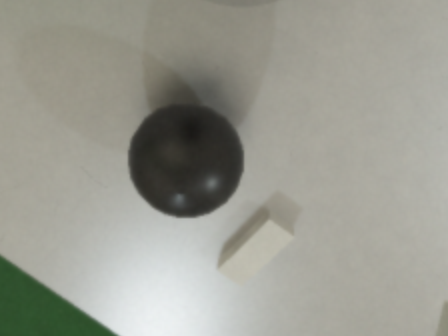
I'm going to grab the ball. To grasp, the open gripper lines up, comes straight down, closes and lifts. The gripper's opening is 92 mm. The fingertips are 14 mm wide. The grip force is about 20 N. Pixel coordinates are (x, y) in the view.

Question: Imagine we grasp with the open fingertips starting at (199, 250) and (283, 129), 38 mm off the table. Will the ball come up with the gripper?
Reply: No
